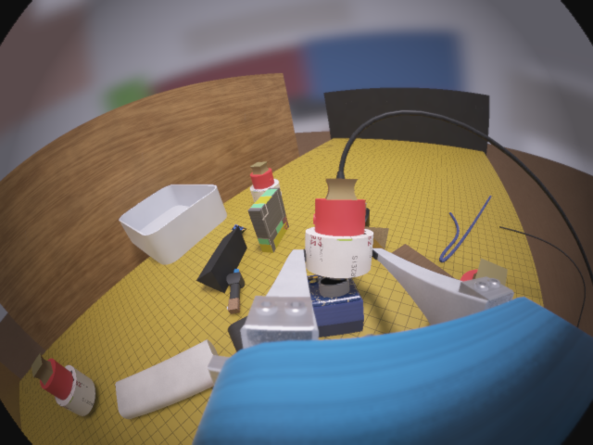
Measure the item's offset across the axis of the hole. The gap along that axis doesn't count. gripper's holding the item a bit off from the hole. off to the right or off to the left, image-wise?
to the right
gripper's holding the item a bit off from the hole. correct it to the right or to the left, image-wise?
to the left
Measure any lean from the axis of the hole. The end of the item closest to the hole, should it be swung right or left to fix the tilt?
It should be swung right.
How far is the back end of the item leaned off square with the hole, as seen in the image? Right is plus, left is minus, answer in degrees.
10°
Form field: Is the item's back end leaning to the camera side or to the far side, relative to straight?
The back end leans 4° to the camera side.
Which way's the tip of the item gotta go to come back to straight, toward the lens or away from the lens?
Toward
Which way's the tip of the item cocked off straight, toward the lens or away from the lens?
Away
